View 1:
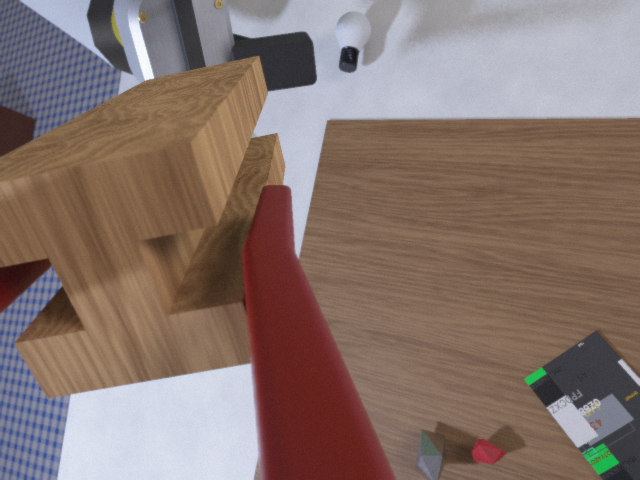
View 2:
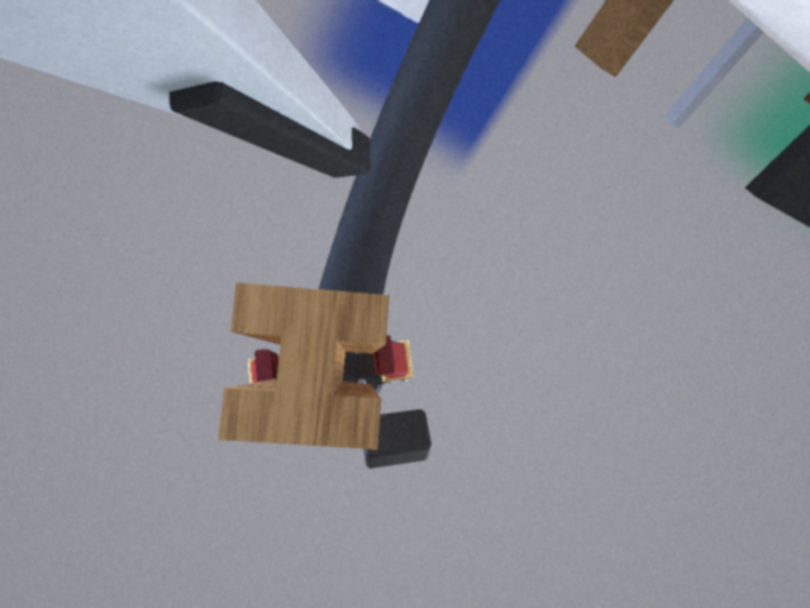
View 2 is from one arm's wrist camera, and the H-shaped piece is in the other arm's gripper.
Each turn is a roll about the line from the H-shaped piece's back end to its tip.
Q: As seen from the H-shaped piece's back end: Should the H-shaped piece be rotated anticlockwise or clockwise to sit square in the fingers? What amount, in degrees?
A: 11° clockwise
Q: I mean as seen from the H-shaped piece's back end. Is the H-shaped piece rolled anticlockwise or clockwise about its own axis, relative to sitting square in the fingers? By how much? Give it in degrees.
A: 11° anticlockwise
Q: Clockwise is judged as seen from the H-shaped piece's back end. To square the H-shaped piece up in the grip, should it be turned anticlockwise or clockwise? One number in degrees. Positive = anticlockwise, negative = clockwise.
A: -11
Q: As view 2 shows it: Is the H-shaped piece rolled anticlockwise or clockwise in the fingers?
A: Clockwise
